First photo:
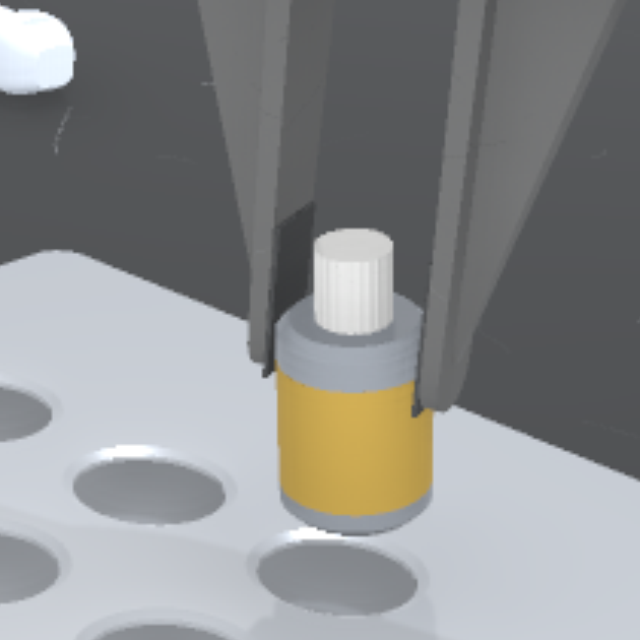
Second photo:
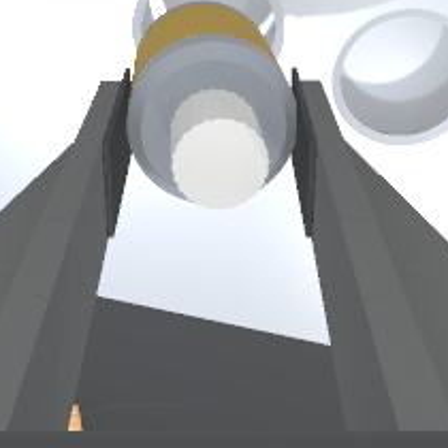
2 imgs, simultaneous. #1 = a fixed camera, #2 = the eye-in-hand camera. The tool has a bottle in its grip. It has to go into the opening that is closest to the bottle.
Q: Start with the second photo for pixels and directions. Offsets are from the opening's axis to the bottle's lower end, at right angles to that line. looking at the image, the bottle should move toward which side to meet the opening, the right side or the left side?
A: the right side

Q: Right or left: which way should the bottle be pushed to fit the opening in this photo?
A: It should be pushed to the right.

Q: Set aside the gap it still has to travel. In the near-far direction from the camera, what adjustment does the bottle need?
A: Move it nearer the camera.

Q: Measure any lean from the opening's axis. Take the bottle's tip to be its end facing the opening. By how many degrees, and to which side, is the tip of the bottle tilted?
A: 4° to the left

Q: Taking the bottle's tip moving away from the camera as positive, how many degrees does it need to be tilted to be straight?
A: -7°

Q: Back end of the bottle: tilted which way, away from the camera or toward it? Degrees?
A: Toward the camera, 7°
